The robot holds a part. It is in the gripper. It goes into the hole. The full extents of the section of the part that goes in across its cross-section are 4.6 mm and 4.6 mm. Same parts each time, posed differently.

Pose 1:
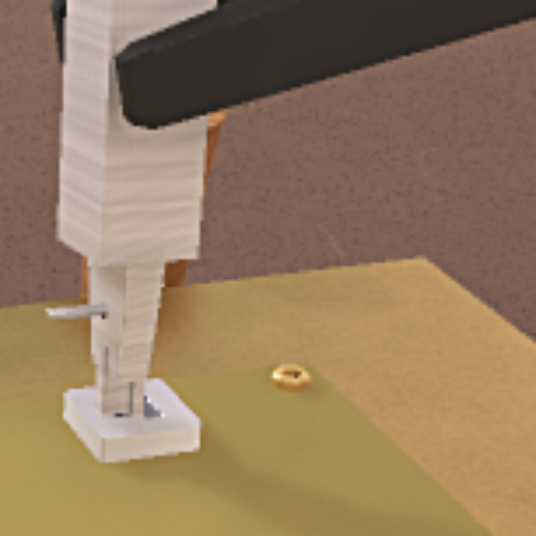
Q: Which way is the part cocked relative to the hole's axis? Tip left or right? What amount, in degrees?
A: 3° right
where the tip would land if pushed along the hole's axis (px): (116, 415)

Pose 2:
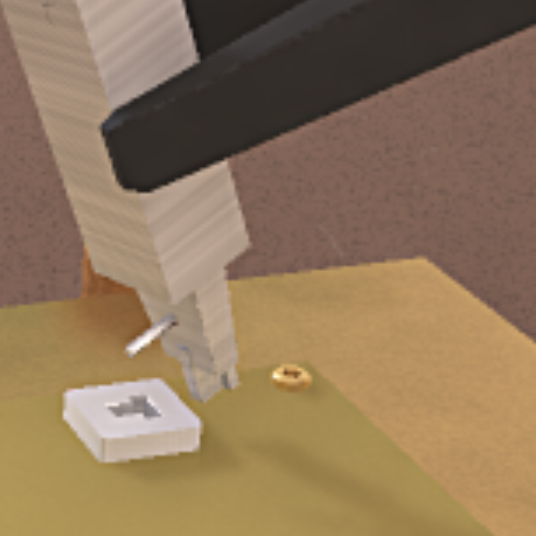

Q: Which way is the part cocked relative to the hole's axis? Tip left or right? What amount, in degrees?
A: 21° right
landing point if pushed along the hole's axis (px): (211, 398)

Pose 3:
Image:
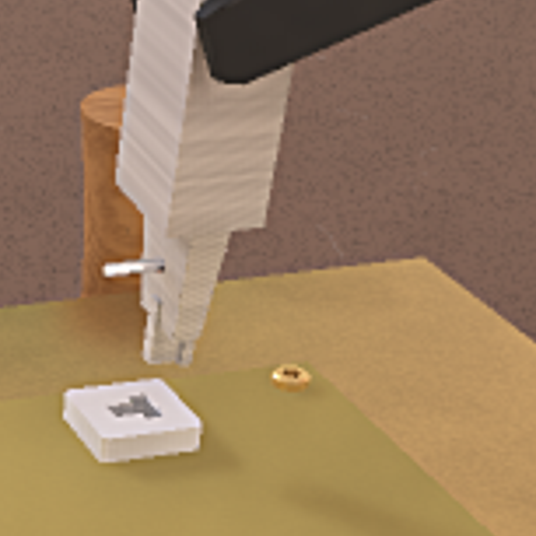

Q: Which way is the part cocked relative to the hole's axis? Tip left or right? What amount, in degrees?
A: 1° left
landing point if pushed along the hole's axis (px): (157, 410)

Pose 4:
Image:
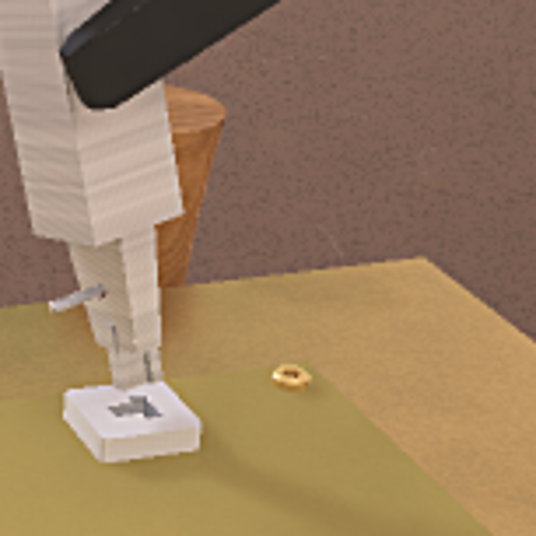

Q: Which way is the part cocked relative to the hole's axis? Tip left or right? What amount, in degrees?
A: 16° right
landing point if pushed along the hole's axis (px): (133, 408)

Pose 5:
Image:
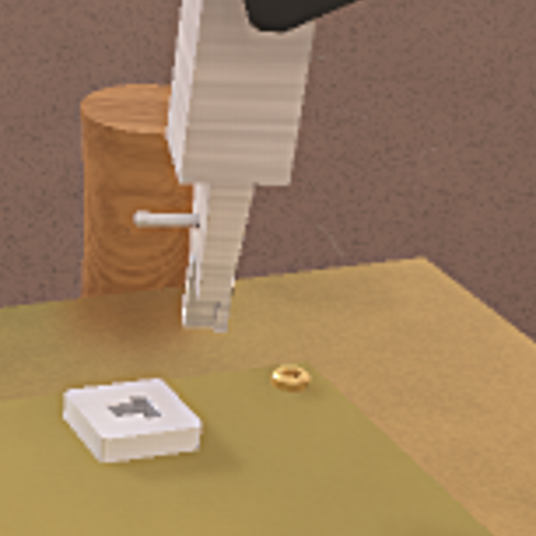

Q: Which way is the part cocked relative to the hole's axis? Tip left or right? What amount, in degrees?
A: 0°
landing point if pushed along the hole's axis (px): (189, 418)

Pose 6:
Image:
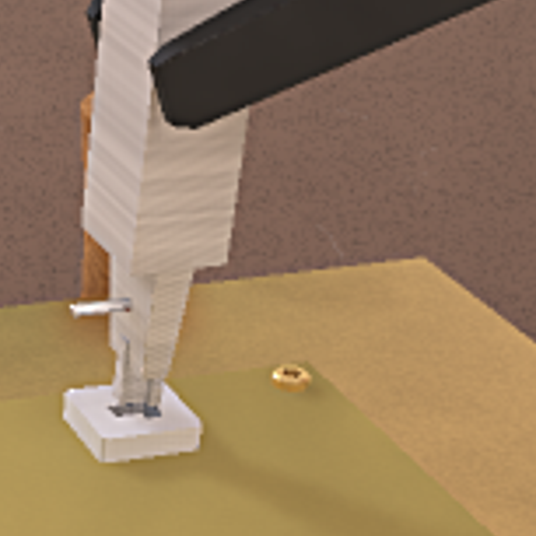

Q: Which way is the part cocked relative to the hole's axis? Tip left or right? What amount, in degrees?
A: 0°
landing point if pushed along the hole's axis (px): (132, 408)

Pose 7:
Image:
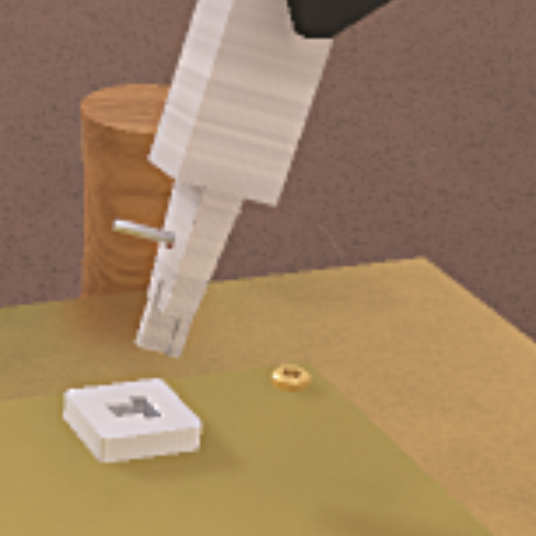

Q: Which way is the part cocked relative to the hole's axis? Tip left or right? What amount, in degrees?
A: 11° left
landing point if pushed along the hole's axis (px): (146, 421)

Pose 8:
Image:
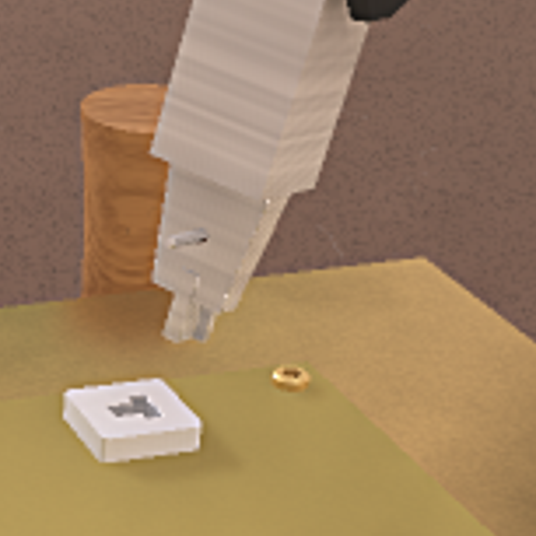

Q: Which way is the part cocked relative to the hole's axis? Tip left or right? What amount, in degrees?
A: 9° left
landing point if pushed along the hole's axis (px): (168, 427)
